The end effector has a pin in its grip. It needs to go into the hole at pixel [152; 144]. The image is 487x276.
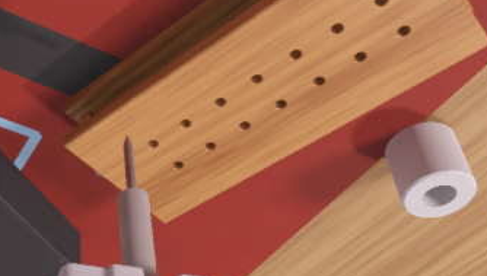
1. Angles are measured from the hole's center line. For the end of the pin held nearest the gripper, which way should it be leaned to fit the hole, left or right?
left
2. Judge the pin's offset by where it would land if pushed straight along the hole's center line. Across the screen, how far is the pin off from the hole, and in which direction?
5.6 mm to the left
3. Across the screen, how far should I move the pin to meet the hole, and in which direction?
5.6 mm to the right
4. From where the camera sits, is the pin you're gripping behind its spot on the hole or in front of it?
In front
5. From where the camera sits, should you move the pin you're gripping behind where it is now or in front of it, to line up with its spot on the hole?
Behind
